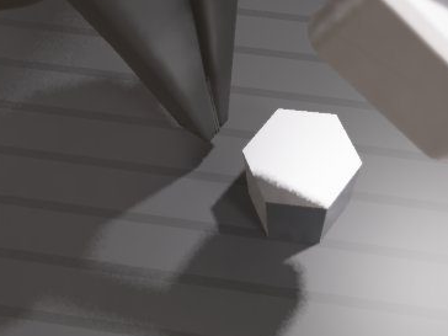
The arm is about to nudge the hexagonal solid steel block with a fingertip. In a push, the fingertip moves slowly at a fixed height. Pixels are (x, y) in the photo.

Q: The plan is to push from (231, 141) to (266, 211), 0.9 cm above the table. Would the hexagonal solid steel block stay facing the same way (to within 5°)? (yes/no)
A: no
